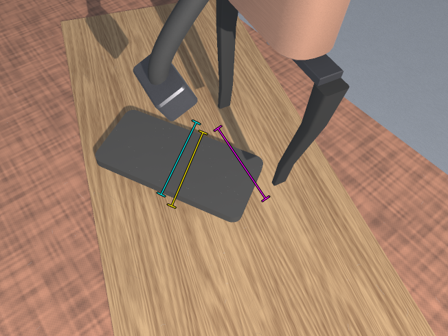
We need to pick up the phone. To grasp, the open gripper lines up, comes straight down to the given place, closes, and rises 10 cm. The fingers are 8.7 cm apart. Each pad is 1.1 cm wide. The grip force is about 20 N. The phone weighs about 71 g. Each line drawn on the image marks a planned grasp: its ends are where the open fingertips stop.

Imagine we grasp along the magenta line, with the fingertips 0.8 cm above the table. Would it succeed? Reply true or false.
false
